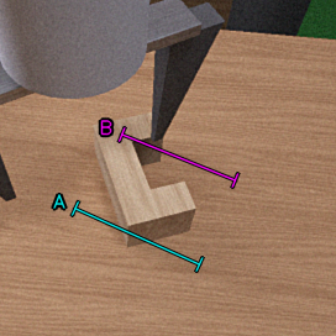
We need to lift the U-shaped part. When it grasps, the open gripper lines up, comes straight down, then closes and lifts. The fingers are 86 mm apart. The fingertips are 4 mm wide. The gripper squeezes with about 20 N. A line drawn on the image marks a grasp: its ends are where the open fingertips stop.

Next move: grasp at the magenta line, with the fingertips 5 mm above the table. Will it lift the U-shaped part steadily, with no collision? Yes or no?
No
